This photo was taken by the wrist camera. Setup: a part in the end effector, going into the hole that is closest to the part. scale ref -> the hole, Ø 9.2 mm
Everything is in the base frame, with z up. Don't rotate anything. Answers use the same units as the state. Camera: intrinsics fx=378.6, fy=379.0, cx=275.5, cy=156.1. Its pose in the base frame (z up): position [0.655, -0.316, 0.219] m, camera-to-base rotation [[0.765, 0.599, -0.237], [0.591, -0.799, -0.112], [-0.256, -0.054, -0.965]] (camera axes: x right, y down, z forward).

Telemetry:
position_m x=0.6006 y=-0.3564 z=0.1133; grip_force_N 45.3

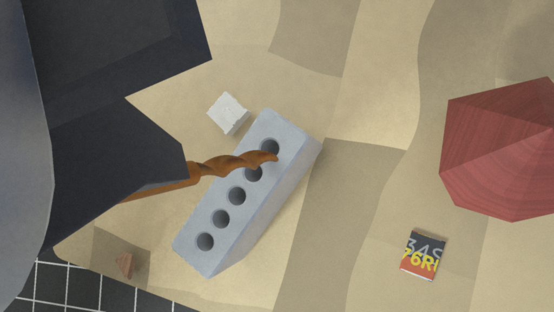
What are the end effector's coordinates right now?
x=0.6006 y=-0.3564 z=0.1133
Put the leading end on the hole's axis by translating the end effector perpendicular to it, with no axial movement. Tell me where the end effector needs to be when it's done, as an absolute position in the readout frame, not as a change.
x=0.5970 y=-0.3542 z=0.1133
